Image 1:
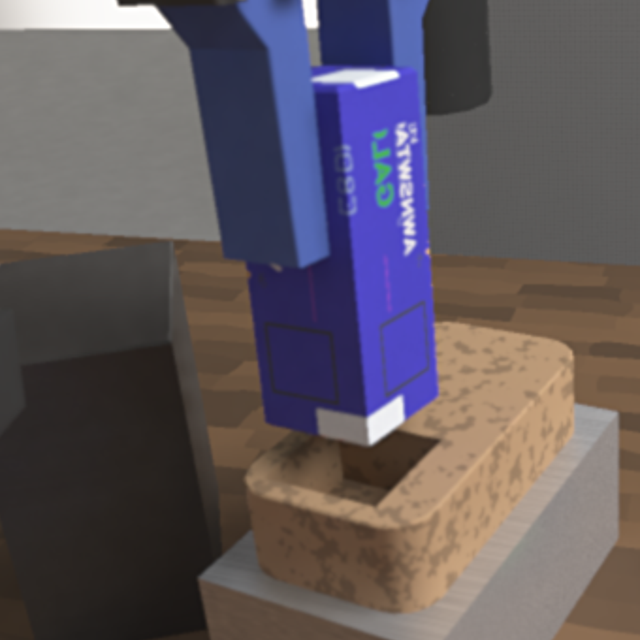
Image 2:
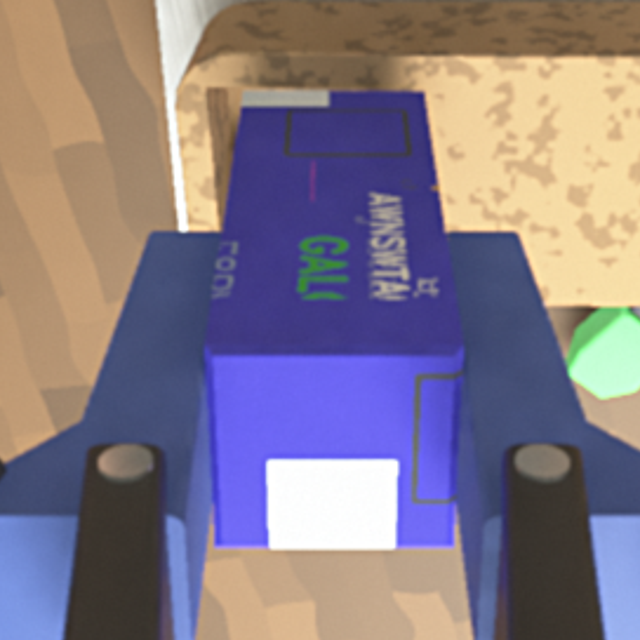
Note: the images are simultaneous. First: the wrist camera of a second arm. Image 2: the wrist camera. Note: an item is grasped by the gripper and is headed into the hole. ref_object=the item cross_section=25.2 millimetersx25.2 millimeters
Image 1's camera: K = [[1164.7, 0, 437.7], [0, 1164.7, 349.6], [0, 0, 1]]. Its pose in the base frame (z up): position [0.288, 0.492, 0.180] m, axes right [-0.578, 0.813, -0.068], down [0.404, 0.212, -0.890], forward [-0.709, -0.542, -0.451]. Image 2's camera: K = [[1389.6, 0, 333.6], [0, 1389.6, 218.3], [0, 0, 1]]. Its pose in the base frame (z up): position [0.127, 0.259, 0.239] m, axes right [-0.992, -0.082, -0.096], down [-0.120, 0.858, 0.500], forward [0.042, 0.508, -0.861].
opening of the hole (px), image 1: (354, 458)
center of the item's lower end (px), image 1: (353, 413)
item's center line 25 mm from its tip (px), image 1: (342, 295)
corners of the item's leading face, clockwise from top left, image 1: (271, 425), (340, 383), (433, 400), (369, 446)
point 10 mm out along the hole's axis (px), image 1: (348, 414)
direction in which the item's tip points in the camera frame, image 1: [0.06, 0.93, 0.35]
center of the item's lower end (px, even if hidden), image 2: (334, 169)
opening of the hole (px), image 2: (298, 167)
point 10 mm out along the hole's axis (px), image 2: (290, 200)
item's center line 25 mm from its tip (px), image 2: (334, 253)
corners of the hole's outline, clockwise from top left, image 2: (205, 87), (383, 88), (387, 243), (219, 240)
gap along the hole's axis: 6.5 mm
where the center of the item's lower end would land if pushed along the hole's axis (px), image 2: (338, 149)
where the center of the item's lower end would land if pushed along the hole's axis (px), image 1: (356, 440)
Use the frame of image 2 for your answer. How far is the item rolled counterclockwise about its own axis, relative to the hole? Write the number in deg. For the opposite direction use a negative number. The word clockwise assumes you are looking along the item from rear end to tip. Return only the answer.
-2
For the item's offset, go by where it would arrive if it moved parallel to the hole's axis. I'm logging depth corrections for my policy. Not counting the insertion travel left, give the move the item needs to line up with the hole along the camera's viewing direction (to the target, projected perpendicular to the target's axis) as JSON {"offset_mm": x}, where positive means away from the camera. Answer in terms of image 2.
{"offset_mm": 4.5}
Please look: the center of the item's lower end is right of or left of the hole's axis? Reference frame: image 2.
right
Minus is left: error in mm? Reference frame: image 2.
5.1 mm
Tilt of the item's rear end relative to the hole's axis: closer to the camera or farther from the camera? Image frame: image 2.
closer
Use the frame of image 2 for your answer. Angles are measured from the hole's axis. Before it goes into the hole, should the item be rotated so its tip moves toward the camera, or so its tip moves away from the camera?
It should be rotated so its tip moves toward the camera.
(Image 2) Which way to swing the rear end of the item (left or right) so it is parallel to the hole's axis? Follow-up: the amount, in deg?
5 degrees left
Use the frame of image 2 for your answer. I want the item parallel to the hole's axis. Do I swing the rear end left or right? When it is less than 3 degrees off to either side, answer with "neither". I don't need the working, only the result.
left
